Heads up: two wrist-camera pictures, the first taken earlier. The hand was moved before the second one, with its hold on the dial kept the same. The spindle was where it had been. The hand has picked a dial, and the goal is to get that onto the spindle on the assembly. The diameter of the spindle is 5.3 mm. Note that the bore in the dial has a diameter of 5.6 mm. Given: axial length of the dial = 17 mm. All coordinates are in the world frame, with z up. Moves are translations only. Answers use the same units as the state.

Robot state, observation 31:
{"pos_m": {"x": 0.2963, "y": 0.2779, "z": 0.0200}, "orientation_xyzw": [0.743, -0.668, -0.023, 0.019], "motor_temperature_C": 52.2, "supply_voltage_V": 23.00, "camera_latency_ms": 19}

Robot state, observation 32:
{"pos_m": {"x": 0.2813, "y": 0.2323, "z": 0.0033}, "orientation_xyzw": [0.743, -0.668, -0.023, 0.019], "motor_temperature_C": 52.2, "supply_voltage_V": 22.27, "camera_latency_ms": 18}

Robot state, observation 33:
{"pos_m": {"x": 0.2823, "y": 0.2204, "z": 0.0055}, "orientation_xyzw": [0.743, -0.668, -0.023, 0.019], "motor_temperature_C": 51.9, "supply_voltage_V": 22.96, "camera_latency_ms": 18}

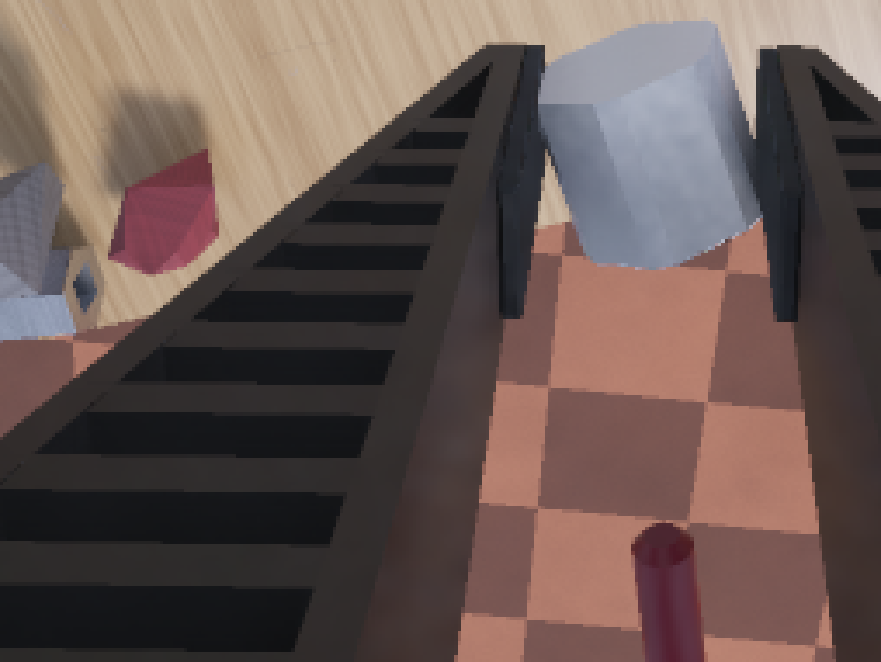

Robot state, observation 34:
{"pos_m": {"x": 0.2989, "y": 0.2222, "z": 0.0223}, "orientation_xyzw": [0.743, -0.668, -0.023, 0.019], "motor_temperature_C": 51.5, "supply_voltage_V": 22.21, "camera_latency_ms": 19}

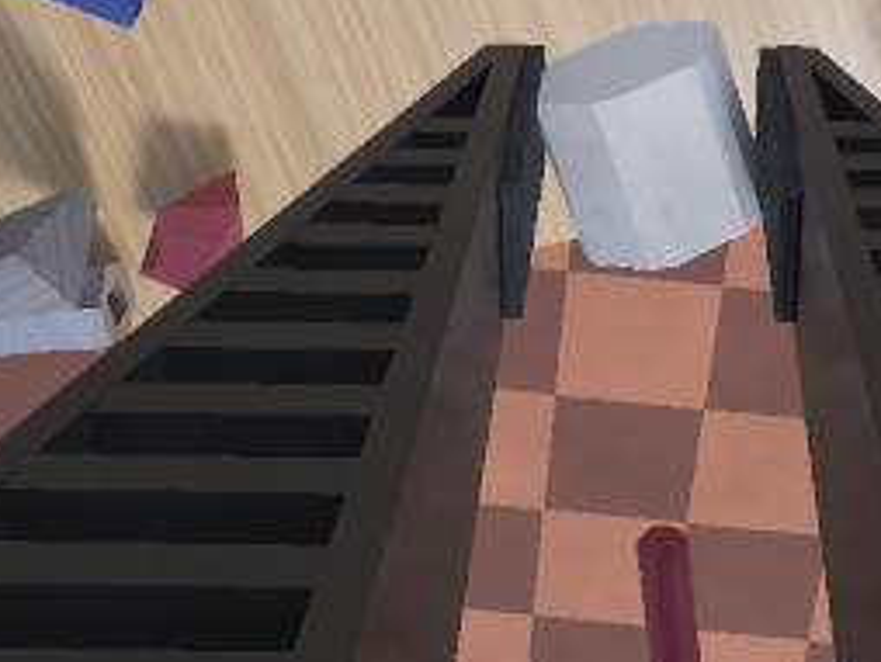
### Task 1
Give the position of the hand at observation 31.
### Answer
{"x": 0.2963, "y": 0.2779, "z": 0.0200}
